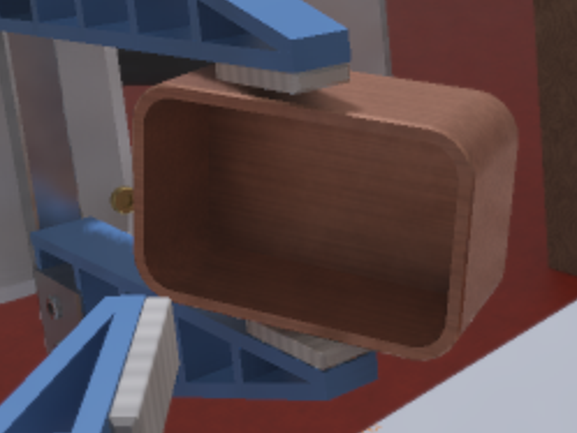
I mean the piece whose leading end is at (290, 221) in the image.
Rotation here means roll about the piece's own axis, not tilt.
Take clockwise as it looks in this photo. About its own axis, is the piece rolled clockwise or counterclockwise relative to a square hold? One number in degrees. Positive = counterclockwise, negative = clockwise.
-9
